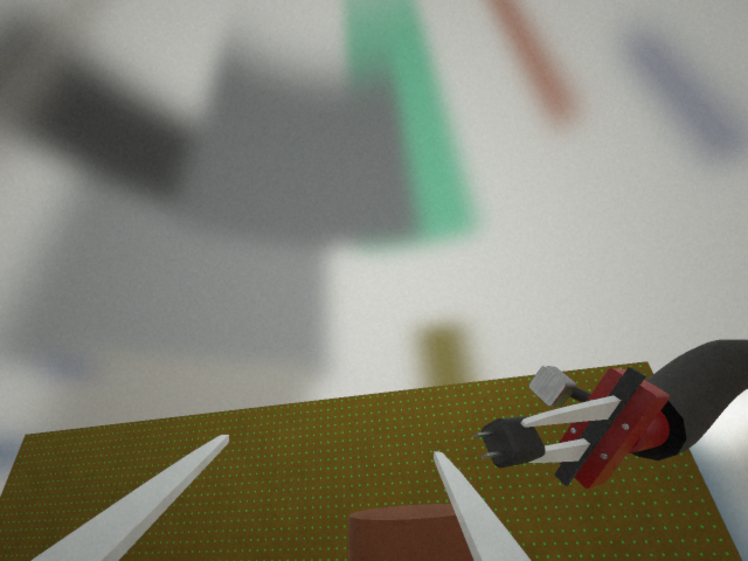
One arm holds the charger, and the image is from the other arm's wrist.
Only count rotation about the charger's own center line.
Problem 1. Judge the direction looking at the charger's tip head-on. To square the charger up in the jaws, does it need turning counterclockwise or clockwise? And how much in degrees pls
counterclockwise, 25°
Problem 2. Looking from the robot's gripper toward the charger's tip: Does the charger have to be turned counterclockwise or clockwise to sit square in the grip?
clockwise
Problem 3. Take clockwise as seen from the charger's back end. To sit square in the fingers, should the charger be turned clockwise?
yes
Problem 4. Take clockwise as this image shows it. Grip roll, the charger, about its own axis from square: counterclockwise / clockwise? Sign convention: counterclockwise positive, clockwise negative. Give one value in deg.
-25
